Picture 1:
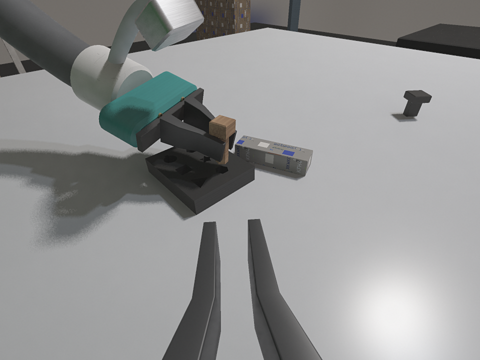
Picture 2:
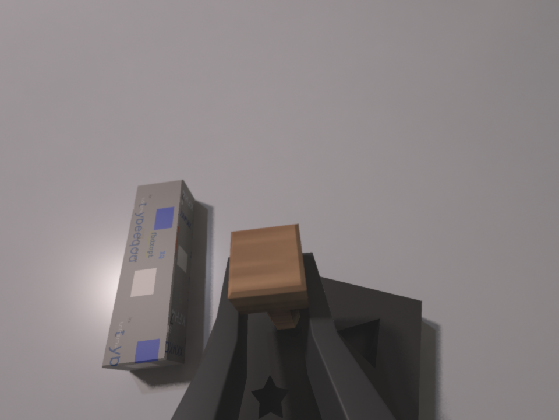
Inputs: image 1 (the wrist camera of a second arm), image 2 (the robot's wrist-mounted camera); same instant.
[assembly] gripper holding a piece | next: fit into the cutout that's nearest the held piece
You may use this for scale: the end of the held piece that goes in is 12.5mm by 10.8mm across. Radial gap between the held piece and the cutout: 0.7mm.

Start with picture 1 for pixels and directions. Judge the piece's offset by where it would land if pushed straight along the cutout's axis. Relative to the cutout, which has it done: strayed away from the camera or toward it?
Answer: away
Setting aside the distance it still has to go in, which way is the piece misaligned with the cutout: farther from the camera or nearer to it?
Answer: Farther
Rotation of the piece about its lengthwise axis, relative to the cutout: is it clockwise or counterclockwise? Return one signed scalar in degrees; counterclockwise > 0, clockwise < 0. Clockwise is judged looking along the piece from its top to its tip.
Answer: 20
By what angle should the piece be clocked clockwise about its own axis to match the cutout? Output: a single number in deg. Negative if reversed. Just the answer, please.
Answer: 20
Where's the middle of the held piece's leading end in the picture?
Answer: [221, 161]
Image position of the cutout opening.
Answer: [221, 169]
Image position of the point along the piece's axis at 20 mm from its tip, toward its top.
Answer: [222, 143]
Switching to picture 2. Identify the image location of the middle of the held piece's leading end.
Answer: [285, 313]
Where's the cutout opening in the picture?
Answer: [290, 318]
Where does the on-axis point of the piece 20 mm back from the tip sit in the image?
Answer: [277, 293]
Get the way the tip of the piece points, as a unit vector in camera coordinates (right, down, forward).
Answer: [0.12, 0.58, 0.80]
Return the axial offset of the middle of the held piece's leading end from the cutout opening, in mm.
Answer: 10
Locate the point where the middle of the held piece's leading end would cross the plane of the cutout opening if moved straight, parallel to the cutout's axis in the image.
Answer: [286, 318]
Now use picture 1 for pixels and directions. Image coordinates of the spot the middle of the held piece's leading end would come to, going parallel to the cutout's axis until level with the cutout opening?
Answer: [222, 169]
